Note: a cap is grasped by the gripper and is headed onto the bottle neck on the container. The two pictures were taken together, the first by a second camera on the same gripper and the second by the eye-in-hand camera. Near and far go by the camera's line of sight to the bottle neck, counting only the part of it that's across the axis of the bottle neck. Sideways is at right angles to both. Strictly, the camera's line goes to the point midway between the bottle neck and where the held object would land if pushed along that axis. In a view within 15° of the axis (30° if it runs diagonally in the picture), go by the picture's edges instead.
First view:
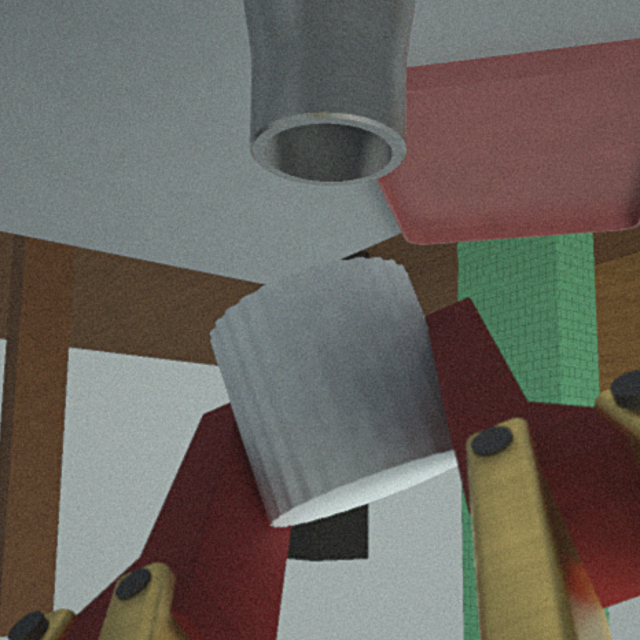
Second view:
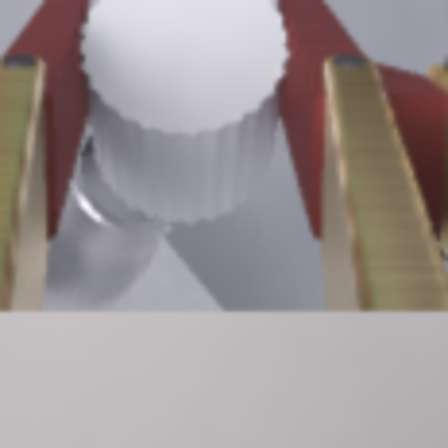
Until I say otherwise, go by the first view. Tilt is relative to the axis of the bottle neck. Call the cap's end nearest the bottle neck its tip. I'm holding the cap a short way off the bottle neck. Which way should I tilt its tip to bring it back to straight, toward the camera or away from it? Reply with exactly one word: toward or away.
toward

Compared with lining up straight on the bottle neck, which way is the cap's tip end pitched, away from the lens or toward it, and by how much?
Away from the lens, 7°

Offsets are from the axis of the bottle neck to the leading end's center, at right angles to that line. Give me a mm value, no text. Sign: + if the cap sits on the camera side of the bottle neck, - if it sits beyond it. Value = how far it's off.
8

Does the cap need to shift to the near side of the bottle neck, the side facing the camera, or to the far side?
far

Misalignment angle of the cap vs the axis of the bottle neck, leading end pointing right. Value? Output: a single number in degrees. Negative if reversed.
-20

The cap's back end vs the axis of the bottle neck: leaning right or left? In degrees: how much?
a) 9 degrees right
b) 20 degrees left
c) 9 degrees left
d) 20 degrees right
d
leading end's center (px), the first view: (310, 310)
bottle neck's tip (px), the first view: (328, 154)
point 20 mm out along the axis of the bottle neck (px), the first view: (327, 261)
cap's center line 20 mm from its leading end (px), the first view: (350, 422)
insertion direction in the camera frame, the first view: [0.00, -0.99, 0.15]
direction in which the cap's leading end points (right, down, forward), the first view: [-0.34, -0.91, 0.23]
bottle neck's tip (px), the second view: (132, 169)
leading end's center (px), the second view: (184, 136)
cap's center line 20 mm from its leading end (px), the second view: (184, 78)
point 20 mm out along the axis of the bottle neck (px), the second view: (164, 125)
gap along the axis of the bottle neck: 31 mm
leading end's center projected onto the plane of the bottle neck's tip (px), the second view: (131, 206)
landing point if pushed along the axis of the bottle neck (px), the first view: (312, 133)

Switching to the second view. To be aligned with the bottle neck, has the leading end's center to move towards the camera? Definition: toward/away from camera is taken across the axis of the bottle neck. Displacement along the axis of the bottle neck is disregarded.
no

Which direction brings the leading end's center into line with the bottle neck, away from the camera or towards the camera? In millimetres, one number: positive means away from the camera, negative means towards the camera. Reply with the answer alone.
7

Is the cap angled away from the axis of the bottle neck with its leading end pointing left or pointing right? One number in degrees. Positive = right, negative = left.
18

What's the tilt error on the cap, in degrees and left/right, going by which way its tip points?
18° right
